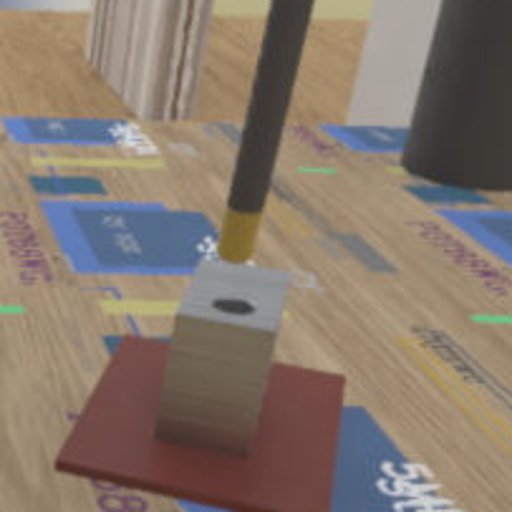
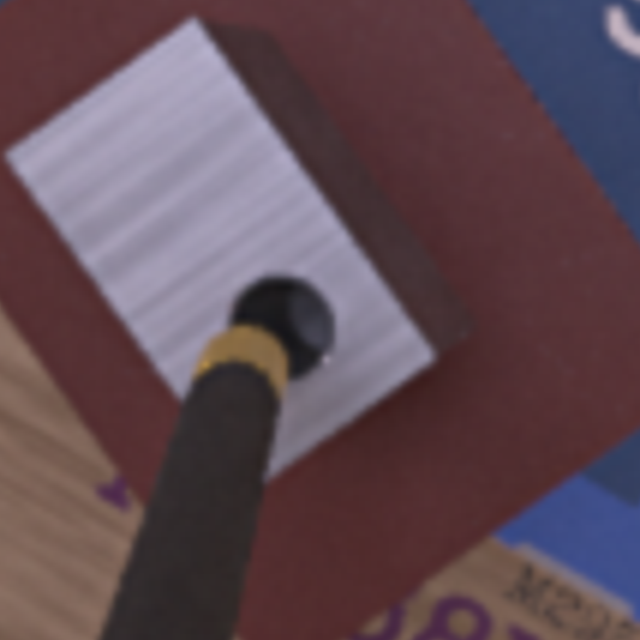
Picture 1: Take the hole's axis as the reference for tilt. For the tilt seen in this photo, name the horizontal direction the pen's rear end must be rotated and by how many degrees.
Left, 1.6°
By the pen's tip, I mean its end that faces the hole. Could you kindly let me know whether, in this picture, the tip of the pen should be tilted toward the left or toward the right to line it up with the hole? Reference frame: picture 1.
The tip should be tilted toward the right.
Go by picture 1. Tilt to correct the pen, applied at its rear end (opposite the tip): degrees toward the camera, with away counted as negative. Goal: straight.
-11.7°
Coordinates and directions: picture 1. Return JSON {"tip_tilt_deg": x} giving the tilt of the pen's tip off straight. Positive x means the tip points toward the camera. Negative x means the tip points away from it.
{"tip_tilt_deg": -11.7}
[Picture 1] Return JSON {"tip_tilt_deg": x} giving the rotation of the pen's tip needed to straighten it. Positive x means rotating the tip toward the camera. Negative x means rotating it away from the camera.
{"tip_tilt_deg": 11.7}
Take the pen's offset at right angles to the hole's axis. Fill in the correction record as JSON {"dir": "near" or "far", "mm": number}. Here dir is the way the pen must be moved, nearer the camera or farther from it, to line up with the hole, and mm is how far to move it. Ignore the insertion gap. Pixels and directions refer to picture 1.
{"dir": "far", "mm": 1.5}
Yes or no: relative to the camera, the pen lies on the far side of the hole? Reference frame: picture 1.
No
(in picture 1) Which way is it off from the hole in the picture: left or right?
Left
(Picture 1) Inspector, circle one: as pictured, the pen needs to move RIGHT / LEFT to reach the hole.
Right
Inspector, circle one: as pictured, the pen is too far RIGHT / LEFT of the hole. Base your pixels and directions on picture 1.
Left
